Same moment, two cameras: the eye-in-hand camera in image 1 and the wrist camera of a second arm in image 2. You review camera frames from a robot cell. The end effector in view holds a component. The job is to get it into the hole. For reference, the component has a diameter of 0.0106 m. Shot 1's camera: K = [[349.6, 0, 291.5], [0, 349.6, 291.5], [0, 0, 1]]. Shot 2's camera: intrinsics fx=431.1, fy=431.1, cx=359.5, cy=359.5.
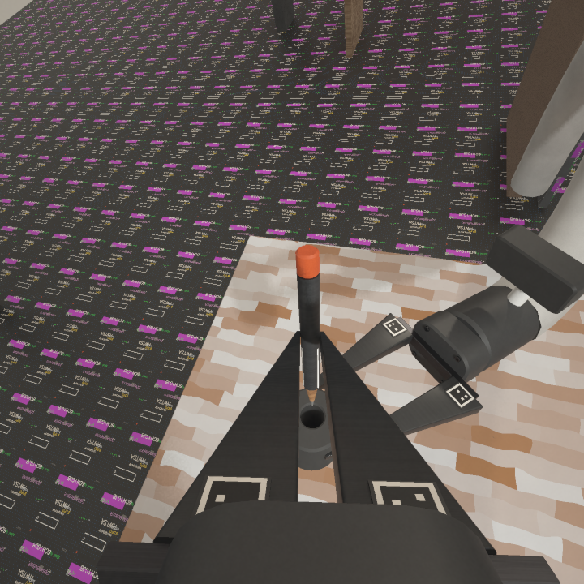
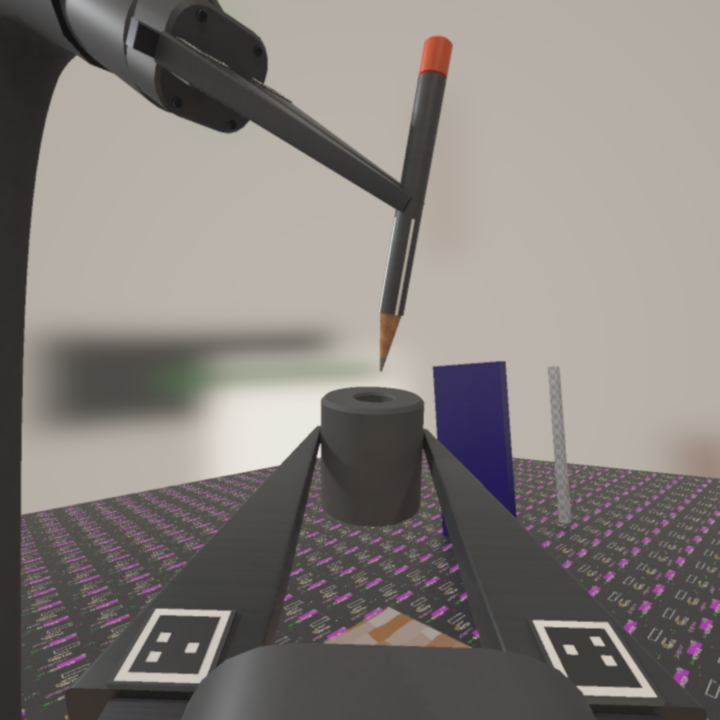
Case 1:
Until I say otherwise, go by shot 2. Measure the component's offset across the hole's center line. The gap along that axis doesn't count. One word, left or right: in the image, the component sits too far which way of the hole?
right

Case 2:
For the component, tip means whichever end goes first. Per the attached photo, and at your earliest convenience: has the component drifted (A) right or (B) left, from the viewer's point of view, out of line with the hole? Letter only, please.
A

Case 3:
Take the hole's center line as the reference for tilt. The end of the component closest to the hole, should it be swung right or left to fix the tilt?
It should be swung right.

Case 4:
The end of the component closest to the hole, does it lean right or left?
It leans left.

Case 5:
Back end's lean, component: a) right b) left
a

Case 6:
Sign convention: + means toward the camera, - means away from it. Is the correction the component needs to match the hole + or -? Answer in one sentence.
The correction is -.

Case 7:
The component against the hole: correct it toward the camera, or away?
away

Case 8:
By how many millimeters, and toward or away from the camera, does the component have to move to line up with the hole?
1.3 mm away from the camera.

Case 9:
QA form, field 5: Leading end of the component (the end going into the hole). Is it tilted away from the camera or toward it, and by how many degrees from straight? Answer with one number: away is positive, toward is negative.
3°

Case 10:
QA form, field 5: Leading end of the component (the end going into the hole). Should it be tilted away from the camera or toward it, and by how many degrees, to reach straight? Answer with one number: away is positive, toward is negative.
-3°
